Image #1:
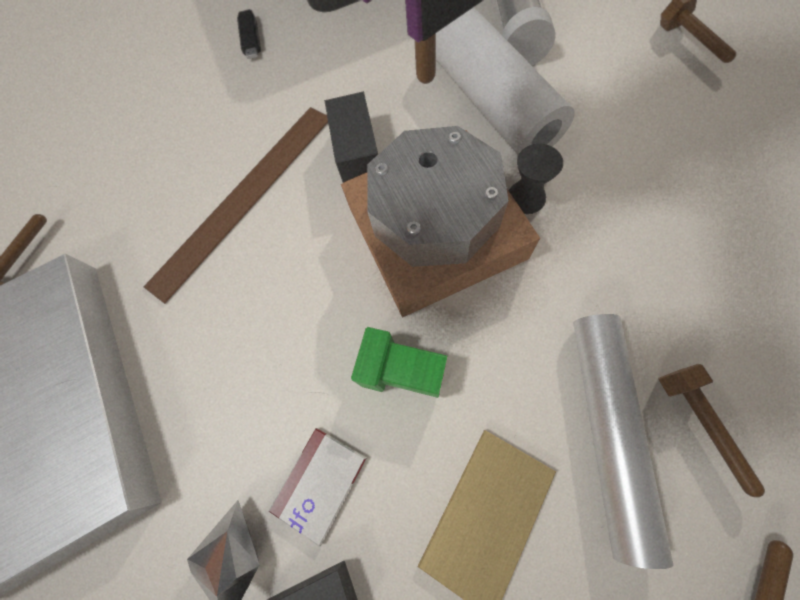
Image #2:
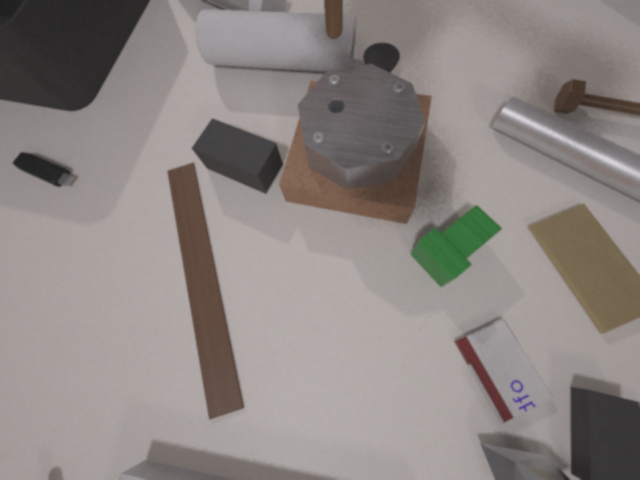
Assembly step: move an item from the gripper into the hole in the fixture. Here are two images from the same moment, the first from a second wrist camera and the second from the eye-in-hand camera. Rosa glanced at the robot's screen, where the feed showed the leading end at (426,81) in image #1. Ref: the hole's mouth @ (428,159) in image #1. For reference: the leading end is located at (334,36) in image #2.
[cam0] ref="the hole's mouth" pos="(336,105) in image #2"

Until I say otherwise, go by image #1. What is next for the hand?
It's lined up and straight, so guide it straight in.
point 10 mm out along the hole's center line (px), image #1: (427,143)
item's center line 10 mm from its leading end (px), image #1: (425,54)
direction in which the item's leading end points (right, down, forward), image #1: [0.08, 0.33, 0.94]
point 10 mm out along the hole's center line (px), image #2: (336,91)
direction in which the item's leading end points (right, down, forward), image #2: [0.08, 0.34, 0.94]
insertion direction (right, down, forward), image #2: [0.09, 0.34, 0.94]
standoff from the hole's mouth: 41.1 mm
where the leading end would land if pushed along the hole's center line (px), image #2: (336,106)
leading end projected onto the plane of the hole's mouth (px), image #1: (428,159)
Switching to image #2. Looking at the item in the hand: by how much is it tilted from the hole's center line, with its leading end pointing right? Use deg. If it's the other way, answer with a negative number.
-0.2
